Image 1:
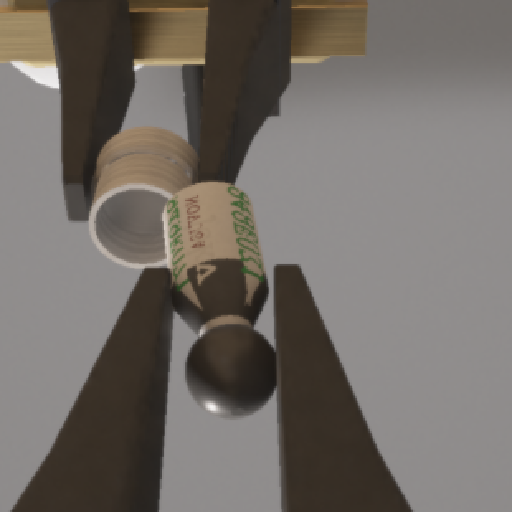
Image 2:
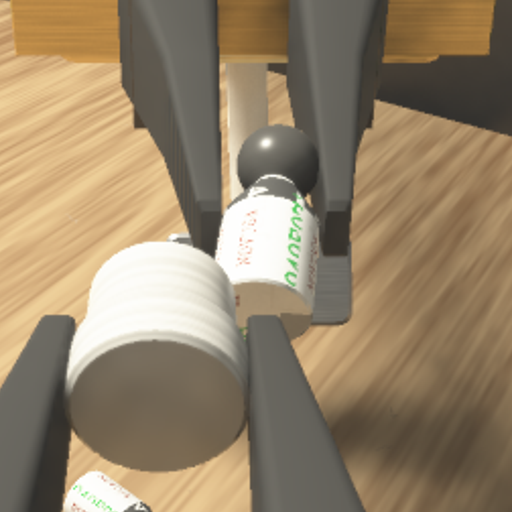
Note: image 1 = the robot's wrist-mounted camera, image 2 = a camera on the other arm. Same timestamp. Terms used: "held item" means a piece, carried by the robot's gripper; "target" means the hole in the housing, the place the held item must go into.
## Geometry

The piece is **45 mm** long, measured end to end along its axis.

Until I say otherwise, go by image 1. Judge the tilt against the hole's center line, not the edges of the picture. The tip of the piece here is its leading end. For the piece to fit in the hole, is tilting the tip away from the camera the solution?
Yes
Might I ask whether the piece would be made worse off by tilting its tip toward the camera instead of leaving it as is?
Yes
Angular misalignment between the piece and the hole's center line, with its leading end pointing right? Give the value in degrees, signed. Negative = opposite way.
-9.7
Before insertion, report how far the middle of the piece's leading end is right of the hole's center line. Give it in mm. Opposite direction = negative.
13.4
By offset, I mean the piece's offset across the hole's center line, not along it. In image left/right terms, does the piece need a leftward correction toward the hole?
Yes
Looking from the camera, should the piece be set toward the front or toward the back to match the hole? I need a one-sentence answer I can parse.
It should be set toward the back.
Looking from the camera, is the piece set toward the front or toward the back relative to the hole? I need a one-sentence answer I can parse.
It is set toward the front.
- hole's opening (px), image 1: (140, 227)
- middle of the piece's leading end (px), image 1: (207, 212)
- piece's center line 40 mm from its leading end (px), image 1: (234, 386)
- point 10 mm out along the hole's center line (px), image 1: (135, 254)
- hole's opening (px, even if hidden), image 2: (162, 302)
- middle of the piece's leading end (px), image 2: (259, 314)
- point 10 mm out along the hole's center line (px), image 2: (164, 265)
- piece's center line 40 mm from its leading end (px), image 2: (279, 155)
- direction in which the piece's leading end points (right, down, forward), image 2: [-0.13, 0.71, -0.69]
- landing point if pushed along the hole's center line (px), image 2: (263, 365)
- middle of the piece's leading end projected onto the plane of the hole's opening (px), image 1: (209, 177)
